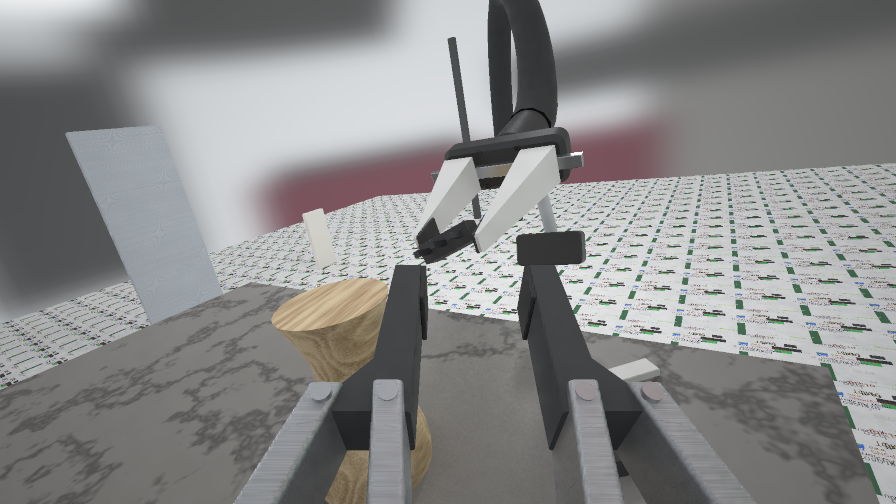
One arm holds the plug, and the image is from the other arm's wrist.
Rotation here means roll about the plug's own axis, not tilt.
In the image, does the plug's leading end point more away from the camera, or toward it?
toward
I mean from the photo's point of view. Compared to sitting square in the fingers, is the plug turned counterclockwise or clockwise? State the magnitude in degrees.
counterclockwise, 24°
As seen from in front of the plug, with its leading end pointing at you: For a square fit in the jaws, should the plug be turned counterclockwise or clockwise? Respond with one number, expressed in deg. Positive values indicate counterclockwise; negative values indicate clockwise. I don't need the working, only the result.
-24
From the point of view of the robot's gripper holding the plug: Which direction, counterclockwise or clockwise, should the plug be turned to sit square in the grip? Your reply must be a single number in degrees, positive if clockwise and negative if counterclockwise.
-24
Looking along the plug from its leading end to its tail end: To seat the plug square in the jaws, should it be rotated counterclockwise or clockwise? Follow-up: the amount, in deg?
clockwise, 24°
